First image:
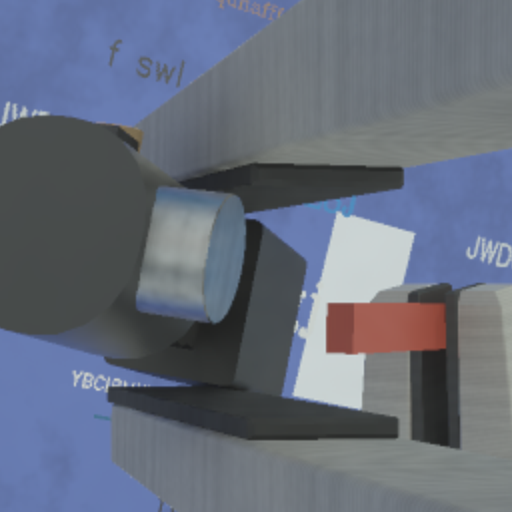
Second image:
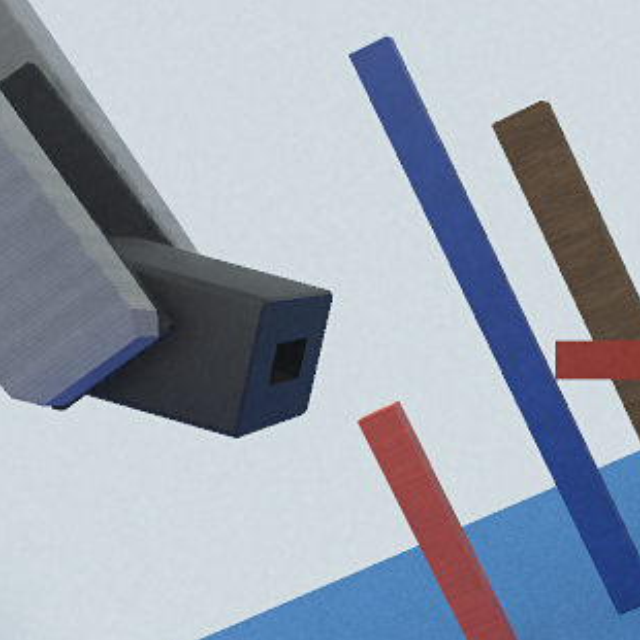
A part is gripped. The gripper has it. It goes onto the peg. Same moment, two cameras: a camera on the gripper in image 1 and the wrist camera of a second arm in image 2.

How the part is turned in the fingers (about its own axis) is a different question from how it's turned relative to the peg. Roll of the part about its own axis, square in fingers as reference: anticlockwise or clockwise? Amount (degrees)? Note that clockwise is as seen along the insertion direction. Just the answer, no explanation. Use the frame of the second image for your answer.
clockwise, 8°
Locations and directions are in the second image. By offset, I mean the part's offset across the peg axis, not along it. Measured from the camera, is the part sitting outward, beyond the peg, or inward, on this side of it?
Outward
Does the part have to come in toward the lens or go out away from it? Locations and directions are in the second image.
in
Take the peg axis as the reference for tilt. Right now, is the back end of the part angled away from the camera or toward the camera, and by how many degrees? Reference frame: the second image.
Away from the camera, 8 degrees
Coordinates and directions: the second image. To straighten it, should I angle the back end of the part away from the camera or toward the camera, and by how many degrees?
Toward the camera, 8 degrees
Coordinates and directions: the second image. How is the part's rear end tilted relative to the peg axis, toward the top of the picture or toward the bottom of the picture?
up
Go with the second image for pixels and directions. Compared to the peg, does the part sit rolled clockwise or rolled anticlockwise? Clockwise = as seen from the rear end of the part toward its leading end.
clockwise
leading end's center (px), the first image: (235, 320)
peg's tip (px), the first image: (339, 328)
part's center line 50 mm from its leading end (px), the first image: (66, 237)
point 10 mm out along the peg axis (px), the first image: (301, 329)
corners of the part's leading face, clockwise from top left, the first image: (192, 242), (309, 257), (281, 402), (165, 380)
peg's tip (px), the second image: (556, 360)
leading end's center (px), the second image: (288, 361)
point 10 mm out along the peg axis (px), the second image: (449, 360)
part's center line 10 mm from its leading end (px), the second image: (189, 333)
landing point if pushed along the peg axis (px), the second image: (557, 361)
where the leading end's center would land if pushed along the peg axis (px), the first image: (339, 318)
